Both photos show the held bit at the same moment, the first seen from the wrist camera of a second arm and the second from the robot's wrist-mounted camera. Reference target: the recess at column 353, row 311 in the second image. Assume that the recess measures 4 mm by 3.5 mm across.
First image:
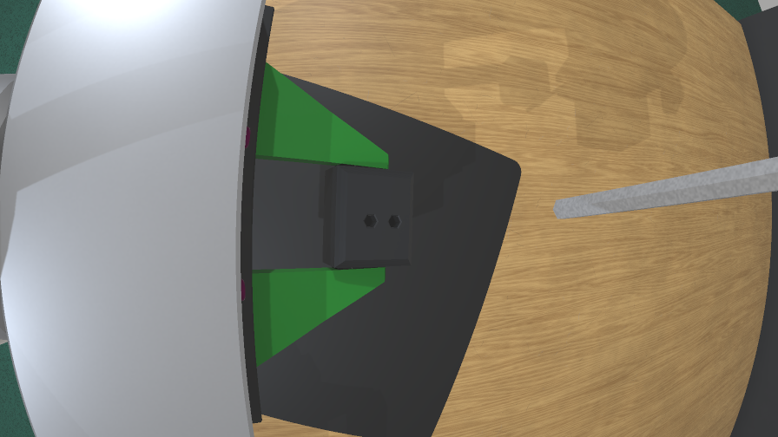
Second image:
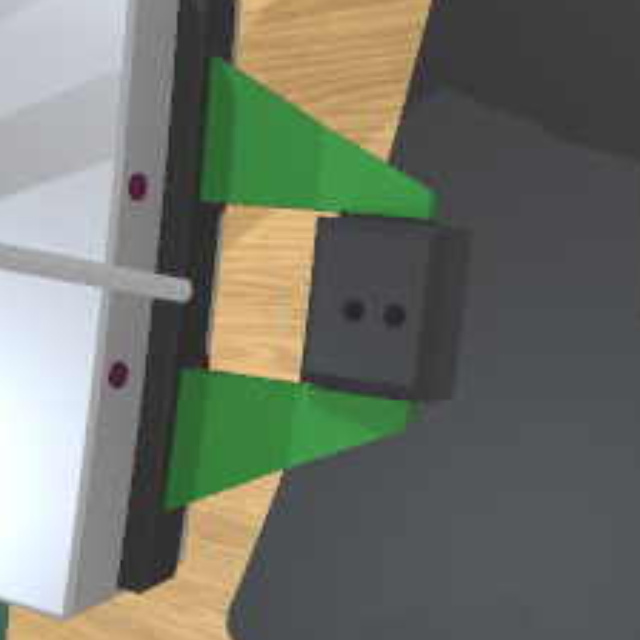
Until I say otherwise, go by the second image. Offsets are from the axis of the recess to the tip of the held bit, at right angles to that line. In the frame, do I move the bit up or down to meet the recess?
down
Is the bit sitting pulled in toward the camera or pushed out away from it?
Pulled in toward the camera, 3 mm.
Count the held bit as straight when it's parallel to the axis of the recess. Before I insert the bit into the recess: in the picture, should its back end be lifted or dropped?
Dropped
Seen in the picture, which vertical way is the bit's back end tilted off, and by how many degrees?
Up, 5.9°
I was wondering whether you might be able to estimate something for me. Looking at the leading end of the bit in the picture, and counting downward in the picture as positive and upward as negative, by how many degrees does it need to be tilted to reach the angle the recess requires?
-5.9°
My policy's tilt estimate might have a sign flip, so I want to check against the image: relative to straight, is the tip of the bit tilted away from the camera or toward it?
The tip is tilted toward the camera.
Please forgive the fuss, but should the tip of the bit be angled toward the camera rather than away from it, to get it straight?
No
